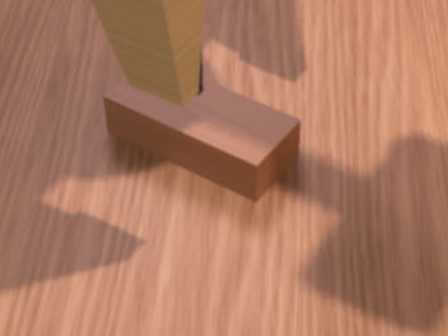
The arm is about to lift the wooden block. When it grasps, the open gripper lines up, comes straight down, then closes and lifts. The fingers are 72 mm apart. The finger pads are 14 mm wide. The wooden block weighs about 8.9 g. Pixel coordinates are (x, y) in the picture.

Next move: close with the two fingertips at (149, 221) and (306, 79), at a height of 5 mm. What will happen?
It's held firmly, and lifts cleanly.
